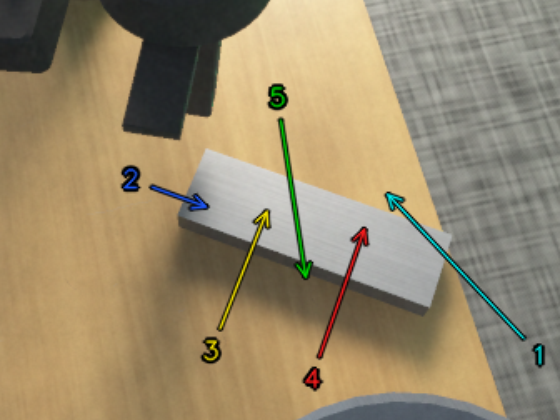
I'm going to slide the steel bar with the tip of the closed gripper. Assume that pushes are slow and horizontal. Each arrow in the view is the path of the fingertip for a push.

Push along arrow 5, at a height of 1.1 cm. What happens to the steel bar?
It slides, and turns counterclockwise by about 30° (seen from above).
